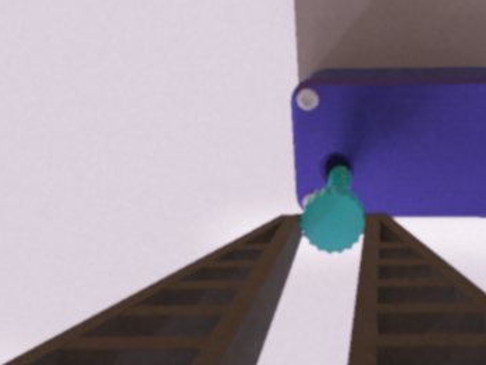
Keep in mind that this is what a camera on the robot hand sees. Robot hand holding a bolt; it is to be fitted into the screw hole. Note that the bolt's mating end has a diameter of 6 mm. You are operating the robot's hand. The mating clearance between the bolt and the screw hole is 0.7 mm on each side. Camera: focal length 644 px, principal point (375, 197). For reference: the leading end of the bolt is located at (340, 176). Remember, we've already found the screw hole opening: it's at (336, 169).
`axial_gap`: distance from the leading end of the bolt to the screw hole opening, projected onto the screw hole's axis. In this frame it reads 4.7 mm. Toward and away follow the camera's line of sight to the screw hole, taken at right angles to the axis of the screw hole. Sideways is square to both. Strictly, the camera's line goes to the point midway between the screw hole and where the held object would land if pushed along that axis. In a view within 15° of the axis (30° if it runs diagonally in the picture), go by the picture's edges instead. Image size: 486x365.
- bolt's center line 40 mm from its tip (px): (333, 221)
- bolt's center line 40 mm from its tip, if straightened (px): (320, 223)
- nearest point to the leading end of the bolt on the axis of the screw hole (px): (334, 173)

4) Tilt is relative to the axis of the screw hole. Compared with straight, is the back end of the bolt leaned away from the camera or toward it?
Toward the camera

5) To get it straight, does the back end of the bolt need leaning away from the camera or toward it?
Away from the camera

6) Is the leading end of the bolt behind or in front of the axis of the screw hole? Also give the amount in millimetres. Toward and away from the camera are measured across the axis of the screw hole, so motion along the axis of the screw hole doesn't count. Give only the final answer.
behind, 0.1 mm
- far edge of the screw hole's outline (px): (331, 180)
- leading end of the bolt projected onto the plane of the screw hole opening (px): (342, 171)

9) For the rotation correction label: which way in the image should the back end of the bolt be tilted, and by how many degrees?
Left, 3°

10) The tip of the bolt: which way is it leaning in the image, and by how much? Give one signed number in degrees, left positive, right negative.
3°
